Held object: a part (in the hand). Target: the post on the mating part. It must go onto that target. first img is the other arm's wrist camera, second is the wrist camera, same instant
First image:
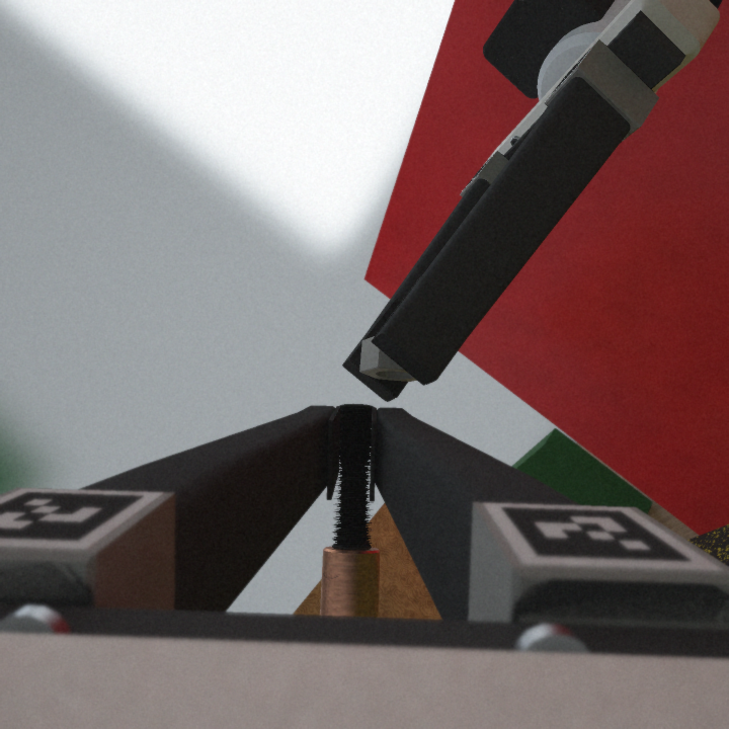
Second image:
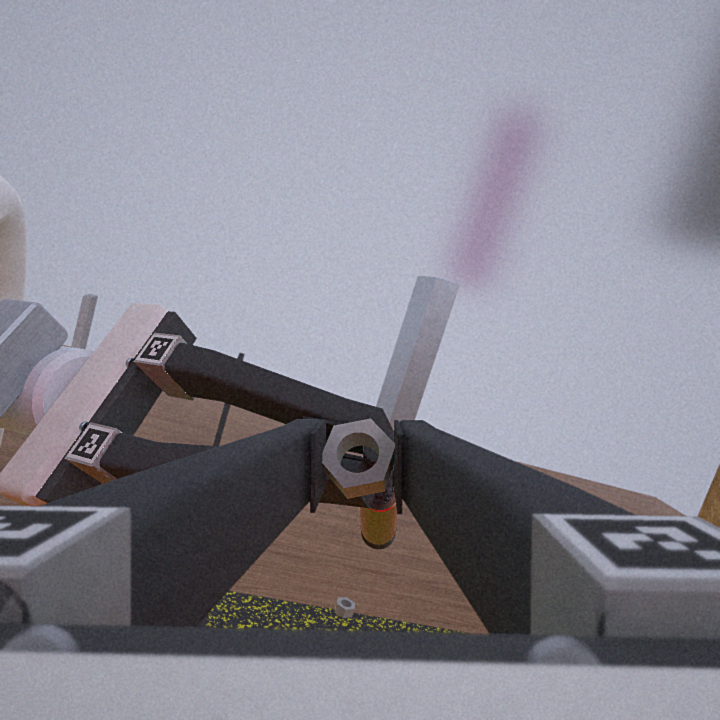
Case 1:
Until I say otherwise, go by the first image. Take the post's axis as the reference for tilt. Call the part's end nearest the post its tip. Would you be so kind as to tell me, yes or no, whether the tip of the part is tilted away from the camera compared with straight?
Yes
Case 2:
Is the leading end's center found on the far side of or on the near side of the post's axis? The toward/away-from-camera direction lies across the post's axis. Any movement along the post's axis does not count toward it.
Near side
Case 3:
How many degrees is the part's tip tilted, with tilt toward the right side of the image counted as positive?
-3°
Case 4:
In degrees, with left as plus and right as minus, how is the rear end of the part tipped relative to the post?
-3°
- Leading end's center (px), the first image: [395, 375]
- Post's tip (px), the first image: [356, 406]
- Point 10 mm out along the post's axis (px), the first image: [357, 375]
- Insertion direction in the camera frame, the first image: [-0.03, 0.97, -0.23]
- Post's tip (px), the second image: [380, 446]
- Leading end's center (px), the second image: [360, 464]
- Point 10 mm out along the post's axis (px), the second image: [380, 433]
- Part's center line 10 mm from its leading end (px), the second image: [357, 452]
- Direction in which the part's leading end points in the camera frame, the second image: [0.08, 0.51, 0.85]
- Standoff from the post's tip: 9.8 mm
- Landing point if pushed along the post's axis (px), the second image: [361, 476]
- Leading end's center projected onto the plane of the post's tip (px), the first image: [394, 406]
